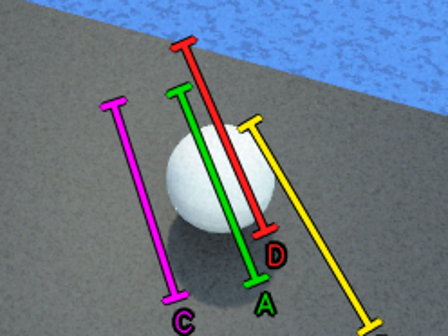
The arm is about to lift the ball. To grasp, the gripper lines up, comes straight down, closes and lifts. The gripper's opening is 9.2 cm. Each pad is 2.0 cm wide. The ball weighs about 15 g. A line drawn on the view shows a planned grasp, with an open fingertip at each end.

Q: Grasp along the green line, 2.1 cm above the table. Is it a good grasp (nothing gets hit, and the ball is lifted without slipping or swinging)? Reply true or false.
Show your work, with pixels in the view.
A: Open fingertips: (179, 90) and (256, 280)
Way in: clear.
The fingers overlap it by 1.6 cm from their tips.
Width at the pads: 3.4 cm
Once gripped, the pads press on it about 10° from head-on.
Weight: about 15 g
Center of mass: (220, 178), 0.3 cm horizontally from the middle of where it's gripped
The pads can hold that.
Answer: true
